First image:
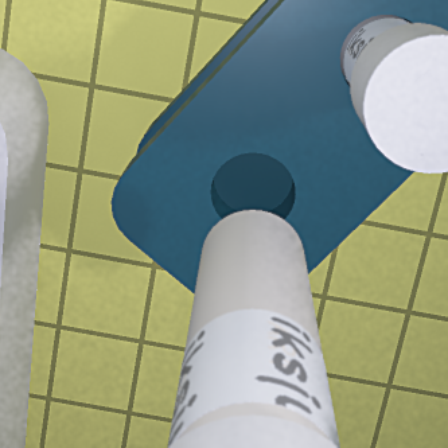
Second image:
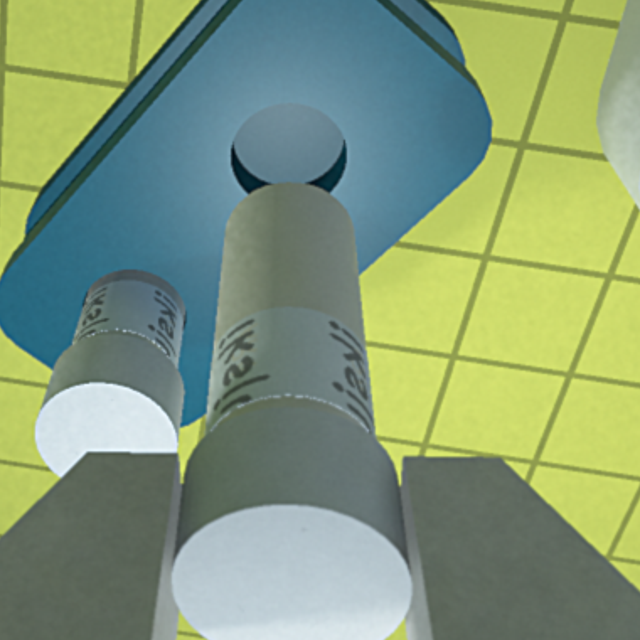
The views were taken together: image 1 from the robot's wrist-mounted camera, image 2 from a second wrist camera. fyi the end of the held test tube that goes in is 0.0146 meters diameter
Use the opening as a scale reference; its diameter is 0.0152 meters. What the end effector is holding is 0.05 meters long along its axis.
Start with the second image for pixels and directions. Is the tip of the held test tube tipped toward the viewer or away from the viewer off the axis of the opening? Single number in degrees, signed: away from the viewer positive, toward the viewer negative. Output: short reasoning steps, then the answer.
Tip at (289, 234)
30 mm back along its center line: (289, 410)
If it were straight, that would be at (291, 398)
The difference has a component of 11.6 px away from the viewer
At about 8.88 px/mm, that's 11.6 / 8.88 = 1.3 mm
Its back end leans asin(1.3 / 30) = 2° that way, so its tip points toward the viewer
Answer: -2

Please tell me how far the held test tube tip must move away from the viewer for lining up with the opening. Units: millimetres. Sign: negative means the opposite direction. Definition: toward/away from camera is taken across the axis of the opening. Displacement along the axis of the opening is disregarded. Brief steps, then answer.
The second image: tip at (289, 234), opening at (288, 157)
The first image: tip at (252, 255), opening at (253, 193)
Let g be the gap along the axis, d the offset away from the second image's camera, and s the offset to the right in the second image
s ≈ 0.0 mm
In the second image it looks 8.7 mm out along the axis: 0.42 g + 0.91 d = 8.7
In the first image it looks 8.7 mm out along the axis: 0.42 g - 0.91 d + 0.01 s = 8.7
Solving: g = 20.7 mm, d = 0.0 mm
Answer: 0.0
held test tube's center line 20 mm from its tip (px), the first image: (253, 347)
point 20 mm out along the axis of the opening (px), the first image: (252, 253)
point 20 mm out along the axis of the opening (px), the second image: (289, 231)
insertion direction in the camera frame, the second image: [0.10, -0.50, 0.86]
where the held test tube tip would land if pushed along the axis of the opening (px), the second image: (288, 157)
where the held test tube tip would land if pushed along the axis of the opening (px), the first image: (253, 192)

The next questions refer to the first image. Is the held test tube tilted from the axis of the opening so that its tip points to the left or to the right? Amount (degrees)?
0 degrees

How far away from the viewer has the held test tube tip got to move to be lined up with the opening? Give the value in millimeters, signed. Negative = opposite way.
0.0
